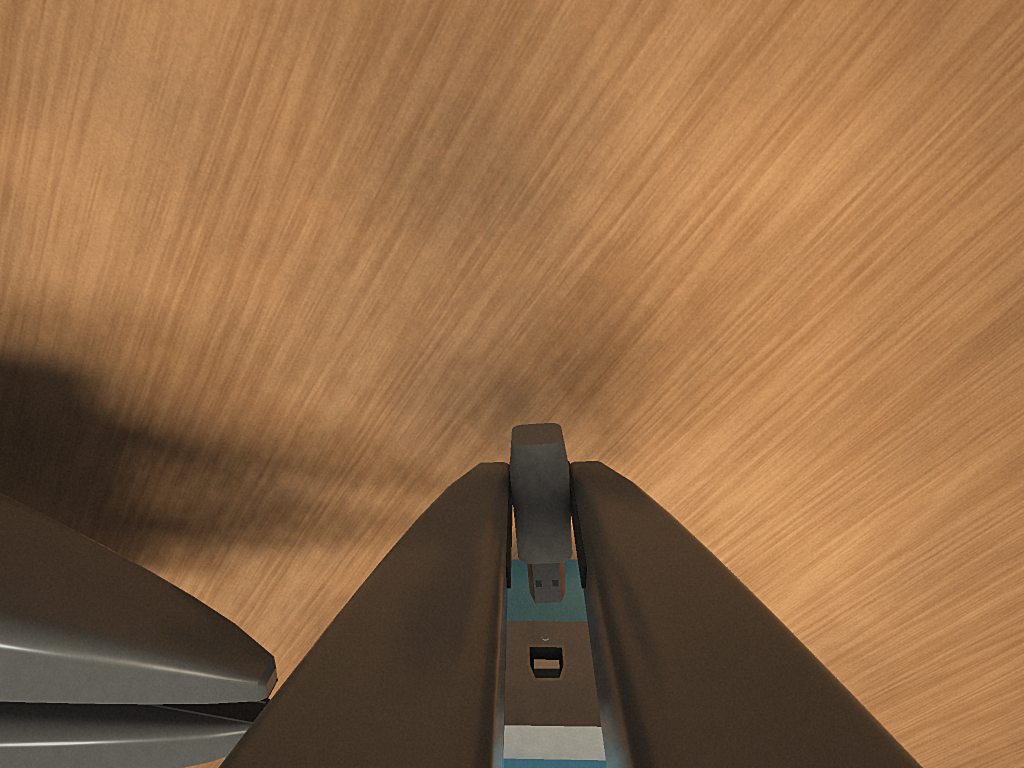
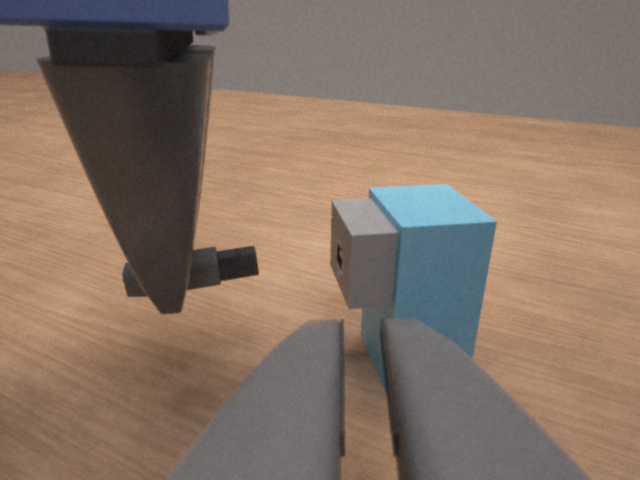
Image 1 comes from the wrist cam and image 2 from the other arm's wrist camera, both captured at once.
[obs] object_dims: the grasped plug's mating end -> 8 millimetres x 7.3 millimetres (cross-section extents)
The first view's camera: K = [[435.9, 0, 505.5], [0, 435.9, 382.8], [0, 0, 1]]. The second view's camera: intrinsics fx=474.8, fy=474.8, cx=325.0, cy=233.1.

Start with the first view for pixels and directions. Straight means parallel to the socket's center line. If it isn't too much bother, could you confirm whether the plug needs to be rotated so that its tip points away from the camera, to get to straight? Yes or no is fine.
Yes
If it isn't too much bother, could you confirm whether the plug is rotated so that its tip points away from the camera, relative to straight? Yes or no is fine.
No
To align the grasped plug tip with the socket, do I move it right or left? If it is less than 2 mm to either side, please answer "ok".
ok
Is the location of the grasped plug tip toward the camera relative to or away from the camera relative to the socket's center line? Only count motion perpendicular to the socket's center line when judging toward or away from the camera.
toward
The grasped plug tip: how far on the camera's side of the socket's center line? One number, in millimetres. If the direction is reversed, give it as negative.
+0.9
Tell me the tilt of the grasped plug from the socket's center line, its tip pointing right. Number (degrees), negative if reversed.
+3
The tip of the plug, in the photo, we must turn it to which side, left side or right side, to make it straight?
left
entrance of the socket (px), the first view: (546,662)
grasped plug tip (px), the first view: (547,590)
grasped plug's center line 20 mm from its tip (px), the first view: (542,516)
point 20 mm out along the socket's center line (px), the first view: (546,608)
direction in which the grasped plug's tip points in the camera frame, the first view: [0.09, 0.93, 0.36]
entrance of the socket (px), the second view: (339,256)
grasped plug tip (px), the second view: (256,259)
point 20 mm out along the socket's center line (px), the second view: (279,260)
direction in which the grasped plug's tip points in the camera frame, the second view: [0.97, -0.15, 0.19]
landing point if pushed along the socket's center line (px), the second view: (339,253)
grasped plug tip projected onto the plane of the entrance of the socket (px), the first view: (546,665)
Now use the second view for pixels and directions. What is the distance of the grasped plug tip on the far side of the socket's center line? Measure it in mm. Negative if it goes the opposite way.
-0.4
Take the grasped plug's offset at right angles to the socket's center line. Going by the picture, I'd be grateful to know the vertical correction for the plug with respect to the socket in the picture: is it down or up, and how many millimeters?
Down, 0.8 mm
